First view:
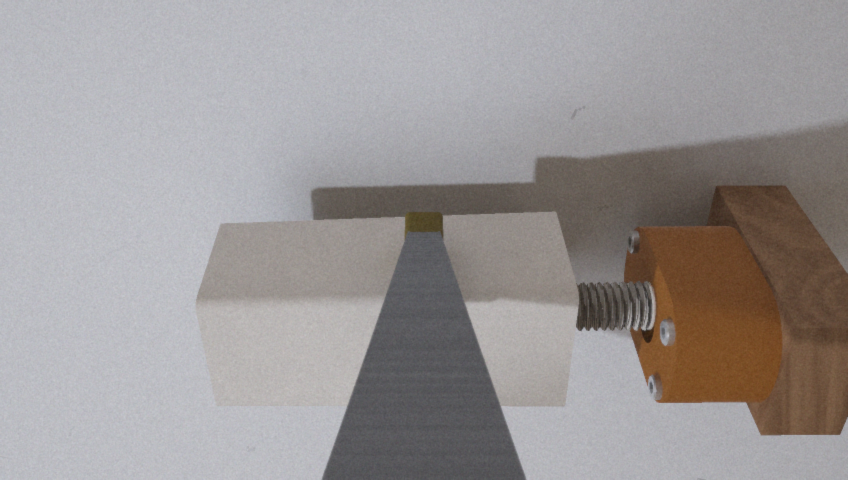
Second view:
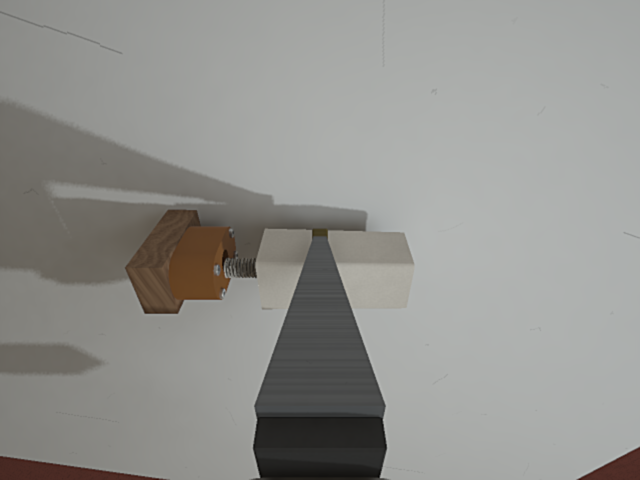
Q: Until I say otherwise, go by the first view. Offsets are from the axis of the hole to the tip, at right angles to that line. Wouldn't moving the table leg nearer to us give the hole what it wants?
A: No
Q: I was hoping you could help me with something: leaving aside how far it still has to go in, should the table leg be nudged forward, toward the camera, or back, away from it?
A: back
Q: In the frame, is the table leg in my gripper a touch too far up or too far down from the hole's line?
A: up
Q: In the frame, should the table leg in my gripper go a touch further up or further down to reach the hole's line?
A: down
